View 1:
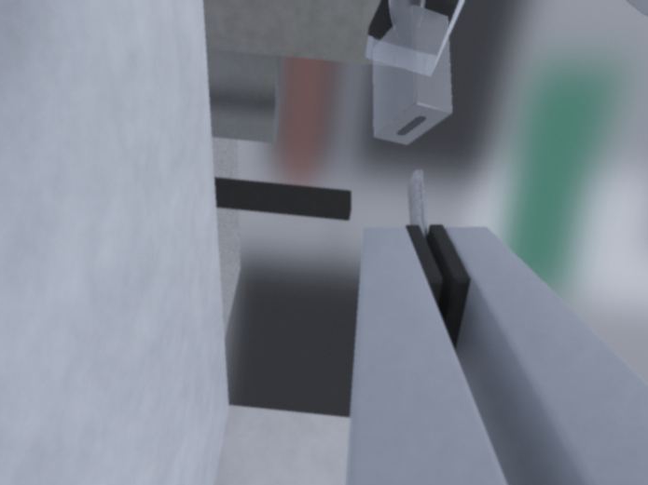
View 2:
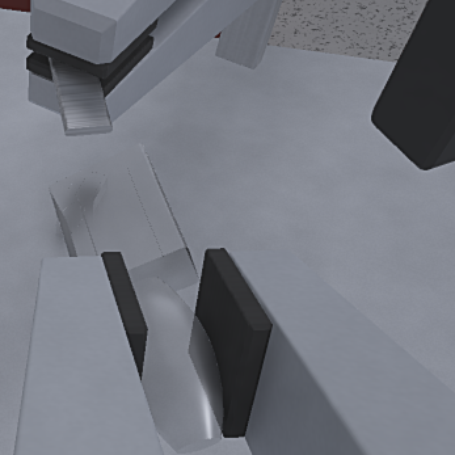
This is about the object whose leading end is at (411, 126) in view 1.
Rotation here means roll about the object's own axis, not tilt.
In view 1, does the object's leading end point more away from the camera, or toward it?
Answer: toward

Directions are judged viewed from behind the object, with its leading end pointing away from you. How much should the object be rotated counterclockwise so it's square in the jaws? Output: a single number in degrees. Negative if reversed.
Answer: -24

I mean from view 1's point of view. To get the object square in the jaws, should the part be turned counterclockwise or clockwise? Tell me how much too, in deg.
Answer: counterclockwise, 24 deg

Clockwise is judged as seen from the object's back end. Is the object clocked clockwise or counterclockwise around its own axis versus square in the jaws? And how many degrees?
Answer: counterclockwise, 24 deg
